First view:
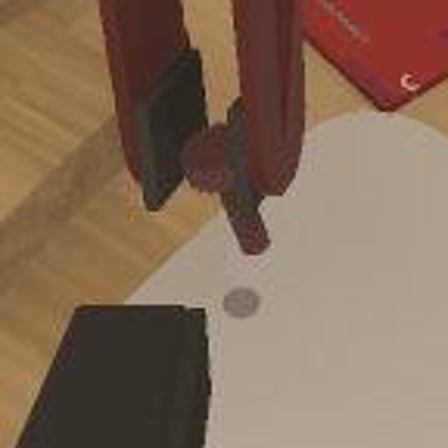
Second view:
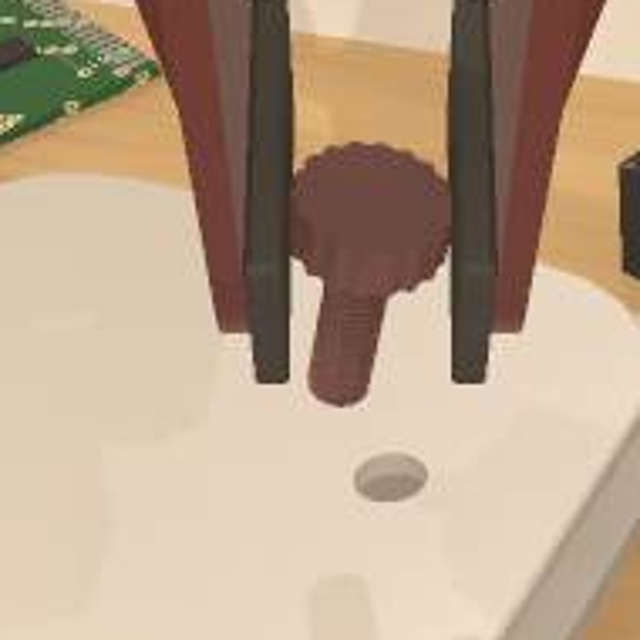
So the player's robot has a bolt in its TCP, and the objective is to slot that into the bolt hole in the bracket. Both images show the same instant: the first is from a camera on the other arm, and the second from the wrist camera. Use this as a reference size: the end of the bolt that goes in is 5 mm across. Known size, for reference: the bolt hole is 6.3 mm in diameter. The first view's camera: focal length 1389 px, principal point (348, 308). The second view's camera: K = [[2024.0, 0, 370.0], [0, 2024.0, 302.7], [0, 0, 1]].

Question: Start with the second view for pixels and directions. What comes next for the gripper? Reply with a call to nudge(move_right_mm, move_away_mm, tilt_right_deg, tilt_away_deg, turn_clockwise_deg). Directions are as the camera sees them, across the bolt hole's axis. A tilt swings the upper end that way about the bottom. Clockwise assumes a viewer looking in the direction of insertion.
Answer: nudge(3.2, 2.7, -13, 11, 0)
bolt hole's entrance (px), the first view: (241, 302)
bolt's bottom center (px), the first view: (256, 246)
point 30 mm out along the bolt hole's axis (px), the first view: (219, 188)
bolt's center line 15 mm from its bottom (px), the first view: (227, 173)
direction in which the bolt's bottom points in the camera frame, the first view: [0.24, 0.70, 0.67]
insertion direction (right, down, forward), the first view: [0.04, 0.55, 0.83]
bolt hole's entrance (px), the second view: (390, 477)
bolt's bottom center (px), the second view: (337, 385)
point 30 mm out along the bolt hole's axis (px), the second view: (351, 173)
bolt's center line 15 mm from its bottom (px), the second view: (364, 249)
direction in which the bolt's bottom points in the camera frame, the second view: [-0.14, 0.69, 0.71]
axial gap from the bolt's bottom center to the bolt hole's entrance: 12 mm
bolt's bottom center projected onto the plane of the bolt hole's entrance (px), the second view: (354, 503)
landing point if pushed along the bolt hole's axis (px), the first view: (263, 290)

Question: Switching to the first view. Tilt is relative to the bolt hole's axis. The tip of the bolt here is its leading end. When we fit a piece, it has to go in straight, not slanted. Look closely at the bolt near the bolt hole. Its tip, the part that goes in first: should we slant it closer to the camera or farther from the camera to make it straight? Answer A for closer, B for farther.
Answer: B

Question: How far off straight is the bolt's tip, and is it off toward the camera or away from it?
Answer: 14°, toward the camera
